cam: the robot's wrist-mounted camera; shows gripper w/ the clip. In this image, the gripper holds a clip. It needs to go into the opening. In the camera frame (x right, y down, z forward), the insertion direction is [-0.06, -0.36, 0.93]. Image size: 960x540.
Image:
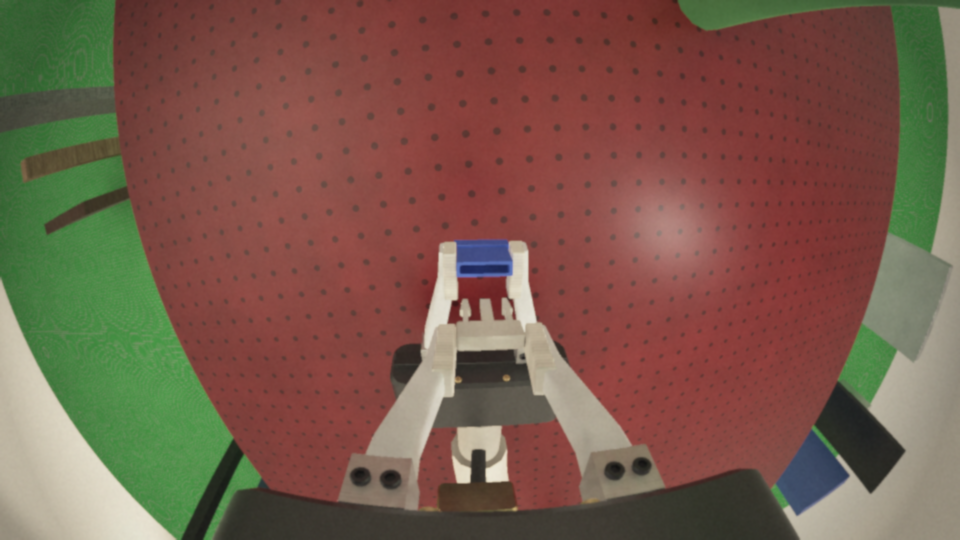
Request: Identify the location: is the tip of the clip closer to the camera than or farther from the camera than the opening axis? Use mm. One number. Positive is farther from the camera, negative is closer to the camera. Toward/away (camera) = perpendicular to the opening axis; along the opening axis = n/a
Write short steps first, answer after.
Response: Tip at (484, 301), opening at (484, 269)
Gap along the axis ≈ 10.5 mm
Pushed straight in, it lands at (483, 293)
Its miss has a component of 23.9 px farther from the camera
Scale that way ≈ 1.67 px/mm
Offset = 23.9 / 1.67 = 14.3 mm
Final answer: +14.3

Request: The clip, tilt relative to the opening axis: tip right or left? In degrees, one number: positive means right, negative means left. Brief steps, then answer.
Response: Tip at (484, 301)
30 mm back along its center line: (489, 330)
If it were straight, that would be at (489, 330)
The difference has a component of 0.0 px left
At about 2.18 px/mm, that's 0.0 / 2.18 = 0.0 mm
Its back end leans asin(0.0 / 30) = 0° that way
Final answer: 0
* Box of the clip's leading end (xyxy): [462, 297, 506, 305]
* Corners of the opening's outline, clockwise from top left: (459, 265), (510, 264), (509, 273), (459, 274)
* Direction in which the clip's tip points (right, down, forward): [-0.06, -0.36, 0.93]
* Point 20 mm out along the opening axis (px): (487, 283)
